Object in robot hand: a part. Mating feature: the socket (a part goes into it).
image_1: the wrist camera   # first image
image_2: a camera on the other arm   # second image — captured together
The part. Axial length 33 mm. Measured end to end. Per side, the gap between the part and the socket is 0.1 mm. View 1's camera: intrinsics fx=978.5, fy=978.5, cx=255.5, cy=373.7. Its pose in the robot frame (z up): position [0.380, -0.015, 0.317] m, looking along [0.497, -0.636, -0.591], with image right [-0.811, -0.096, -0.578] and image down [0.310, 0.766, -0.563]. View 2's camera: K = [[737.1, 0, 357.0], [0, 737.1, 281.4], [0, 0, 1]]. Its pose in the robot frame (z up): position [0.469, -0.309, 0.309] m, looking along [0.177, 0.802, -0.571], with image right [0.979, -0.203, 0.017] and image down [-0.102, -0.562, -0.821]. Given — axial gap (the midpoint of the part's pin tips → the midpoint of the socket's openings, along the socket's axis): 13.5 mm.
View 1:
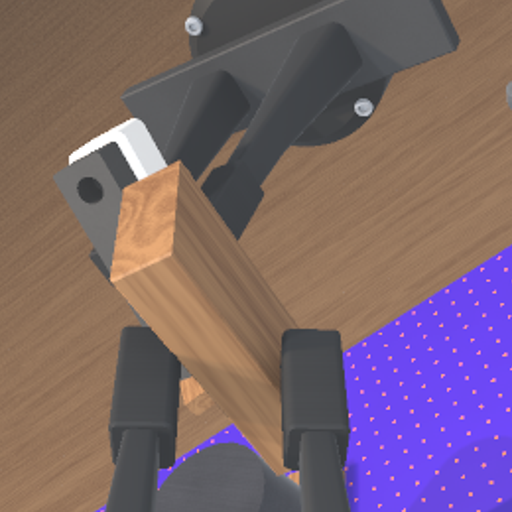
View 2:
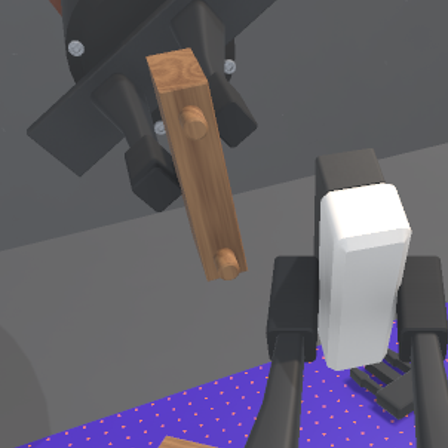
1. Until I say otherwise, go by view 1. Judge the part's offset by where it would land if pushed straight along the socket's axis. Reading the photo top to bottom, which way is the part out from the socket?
Toward the top
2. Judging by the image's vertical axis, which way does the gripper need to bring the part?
Down
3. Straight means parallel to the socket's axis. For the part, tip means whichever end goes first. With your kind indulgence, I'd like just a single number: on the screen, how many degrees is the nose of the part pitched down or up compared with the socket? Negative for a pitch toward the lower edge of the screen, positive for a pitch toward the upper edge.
+16°
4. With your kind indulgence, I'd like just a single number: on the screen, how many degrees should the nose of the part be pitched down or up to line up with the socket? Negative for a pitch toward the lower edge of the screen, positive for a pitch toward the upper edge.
-16°
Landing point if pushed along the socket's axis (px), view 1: (251, 229)
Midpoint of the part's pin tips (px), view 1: (232, 254)
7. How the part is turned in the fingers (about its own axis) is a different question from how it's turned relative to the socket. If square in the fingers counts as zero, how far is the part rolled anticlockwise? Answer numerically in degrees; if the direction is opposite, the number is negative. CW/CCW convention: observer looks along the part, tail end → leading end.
31
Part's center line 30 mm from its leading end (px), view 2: (193, 153)
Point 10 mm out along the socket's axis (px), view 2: (330, 195)
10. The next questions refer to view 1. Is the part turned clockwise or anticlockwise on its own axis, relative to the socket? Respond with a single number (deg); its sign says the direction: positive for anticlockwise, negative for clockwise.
-2
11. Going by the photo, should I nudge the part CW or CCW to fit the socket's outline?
Nudge it 2° CCW.
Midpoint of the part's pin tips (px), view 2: (214, 206)
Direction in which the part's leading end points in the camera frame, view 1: [-0.01, -0.71, 0.71]
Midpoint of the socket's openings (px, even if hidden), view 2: (340, 228)
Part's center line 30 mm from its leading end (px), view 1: (231, 364)
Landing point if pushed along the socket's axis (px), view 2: (223, 251)
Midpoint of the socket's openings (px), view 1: (139, 273)
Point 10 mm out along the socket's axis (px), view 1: (121, 291)
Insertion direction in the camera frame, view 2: [0.25, 0.82, -0.51]
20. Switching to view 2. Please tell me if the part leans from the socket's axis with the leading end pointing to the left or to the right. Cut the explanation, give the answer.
Right
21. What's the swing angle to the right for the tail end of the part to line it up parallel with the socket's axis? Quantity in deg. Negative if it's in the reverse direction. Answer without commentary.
7
